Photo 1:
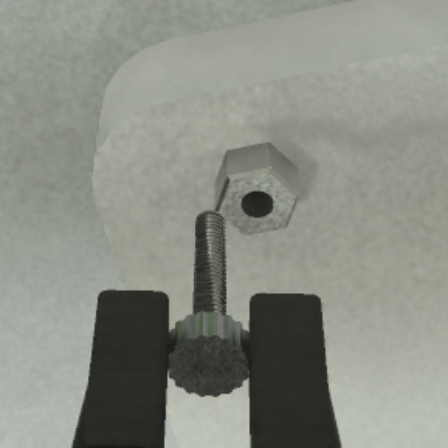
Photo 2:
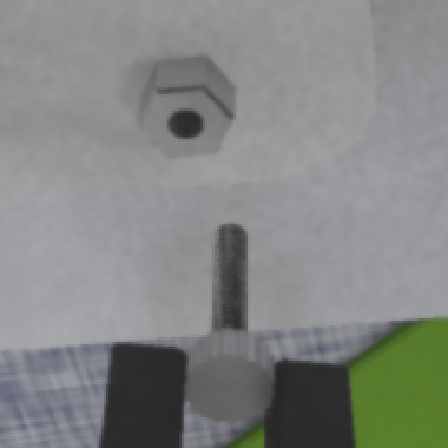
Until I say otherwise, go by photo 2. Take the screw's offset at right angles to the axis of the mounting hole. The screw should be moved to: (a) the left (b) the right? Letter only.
a
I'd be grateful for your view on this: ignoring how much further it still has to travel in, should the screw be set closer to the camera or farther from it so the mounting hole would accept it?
closer
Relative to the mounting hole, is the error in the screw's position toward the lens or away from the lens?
Away from the lens
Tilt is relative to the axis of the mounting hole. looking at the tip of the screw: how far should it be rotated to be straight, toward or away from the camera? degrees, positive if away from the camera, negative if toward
-3°
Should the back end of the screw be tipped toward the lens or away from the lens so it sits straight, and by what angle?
Away from the lens, 3°
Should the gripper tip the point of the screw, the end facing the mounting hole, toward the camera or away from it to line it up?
Toward the camera
